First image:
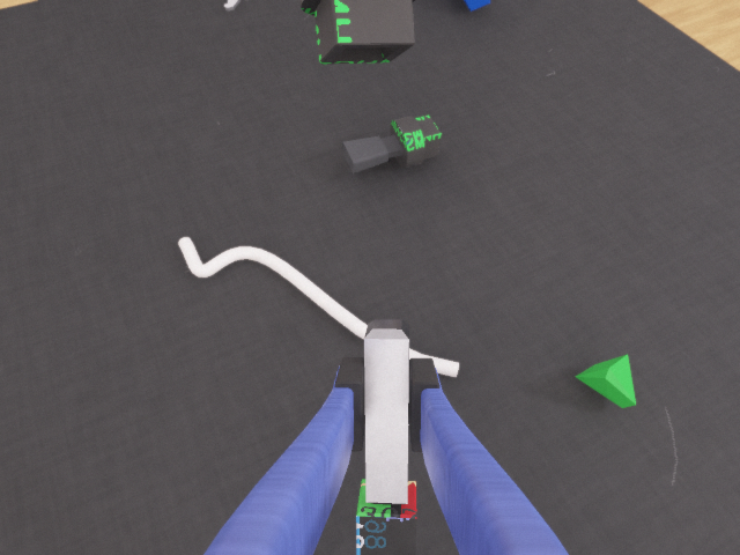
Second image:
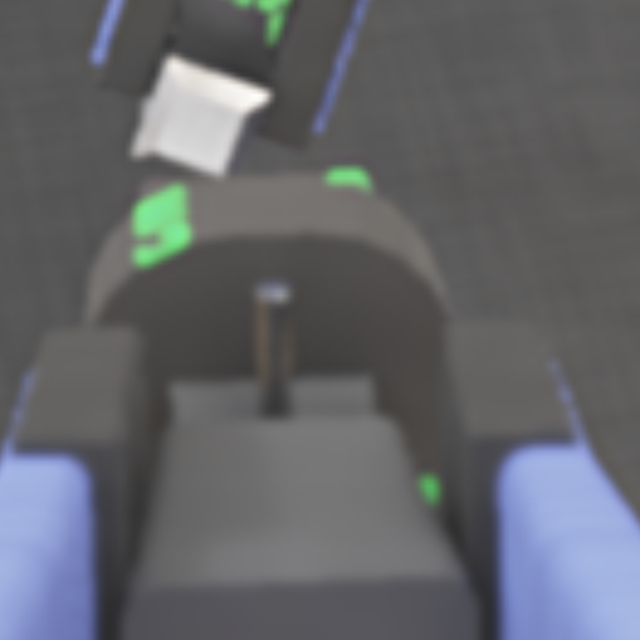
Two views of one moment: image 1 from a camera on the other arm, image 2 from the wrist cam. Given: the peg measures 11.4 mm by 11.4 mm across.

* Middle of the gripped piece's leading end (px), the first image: (365, 54)
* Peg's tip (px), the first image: (387, 324)
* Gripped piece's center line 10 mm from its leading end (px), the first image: (361, 6)
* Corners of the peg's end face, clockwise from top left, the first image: (374, 319), (401, 319), (401, 329), (372, 328)
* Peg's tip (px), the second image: (200, 130)
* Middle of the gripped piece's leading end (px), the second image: (257, 282)
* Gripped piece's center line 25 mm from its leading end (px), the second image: (274, 428)
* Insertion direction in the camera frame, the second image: [0.01, -0.16, 0.99]
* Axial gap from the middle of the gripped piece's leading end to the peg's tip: 65.5 mm
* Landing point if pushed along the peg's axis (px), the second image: (260, 97)
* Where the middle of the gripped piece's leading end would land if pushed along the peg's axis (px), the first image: (368, 331)
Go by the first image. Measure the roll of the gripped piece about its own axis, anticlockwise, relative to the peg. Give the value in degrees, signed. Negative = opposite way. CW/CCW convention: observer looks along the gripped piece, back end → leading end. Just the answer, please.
22
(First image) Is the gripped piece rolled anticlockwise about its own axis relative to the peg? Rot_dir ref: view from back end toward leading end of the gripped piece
Yes
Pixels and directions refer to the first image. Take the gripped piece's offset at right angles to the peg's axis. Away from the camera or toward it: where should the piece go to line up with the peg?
Away from it
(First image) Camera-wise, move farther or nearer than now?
Farther
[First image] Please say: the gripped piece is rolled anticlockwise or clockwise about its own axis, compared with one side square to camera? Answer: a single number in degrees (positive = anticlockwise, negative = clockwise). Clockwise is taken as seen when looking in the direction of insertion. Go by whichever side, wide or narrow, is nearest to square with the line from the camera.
18
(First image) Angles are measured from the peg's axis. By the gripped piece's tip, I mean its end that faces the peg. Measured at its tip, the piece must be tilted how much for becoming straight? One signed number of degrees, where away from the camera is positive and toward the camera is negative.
+5°
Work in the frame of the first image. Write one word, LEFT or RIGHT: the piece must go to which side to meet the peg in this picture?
RIGHT
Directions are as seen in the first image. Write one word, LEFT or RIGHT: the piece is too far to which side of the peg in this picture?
LEFT
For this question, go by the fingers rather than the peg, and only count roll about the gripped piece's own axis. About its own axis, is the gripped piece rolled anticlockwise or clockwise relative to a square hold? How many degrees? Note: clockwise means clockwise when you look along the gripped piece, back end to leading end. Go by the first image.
0 degrees
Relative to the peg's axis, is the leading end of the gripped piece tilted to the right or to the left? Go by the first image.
Right
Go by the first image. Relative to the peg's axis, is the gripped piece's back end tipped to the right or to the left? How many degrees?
4 degrees left
